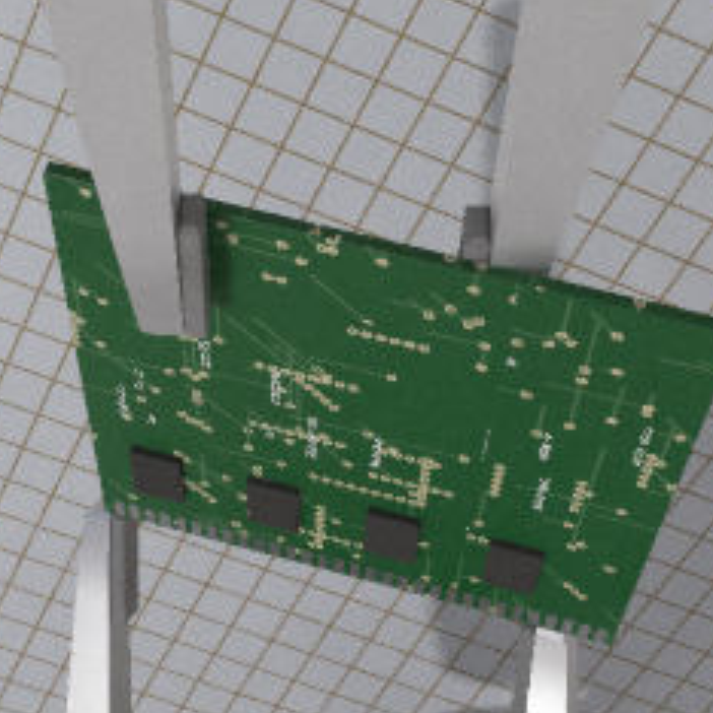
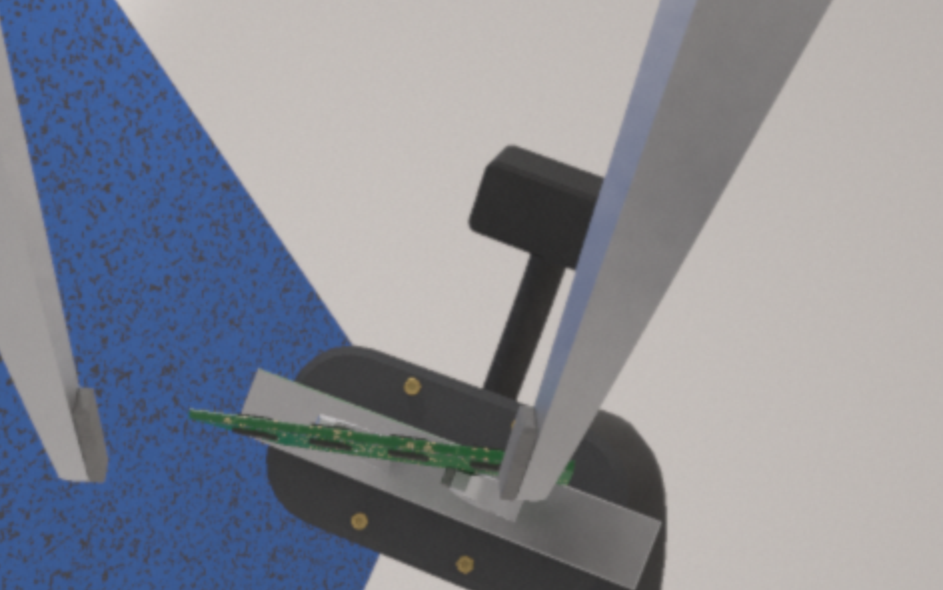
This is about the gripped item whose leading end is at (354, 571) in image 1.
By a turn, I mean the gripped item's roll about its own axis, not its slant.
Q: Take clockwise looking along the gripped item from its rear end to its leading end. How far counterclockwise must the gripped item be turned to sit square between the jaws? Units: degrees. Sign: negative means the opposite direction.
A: 13.2
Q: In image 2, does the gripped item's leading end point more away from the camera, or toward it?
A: toward
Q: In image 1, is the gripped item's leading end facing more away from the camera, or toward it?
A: away
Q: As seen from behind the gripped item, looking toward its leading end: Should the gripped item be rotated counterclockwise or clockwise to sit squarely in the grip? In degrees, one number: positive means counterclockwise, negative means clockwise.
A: 13.2
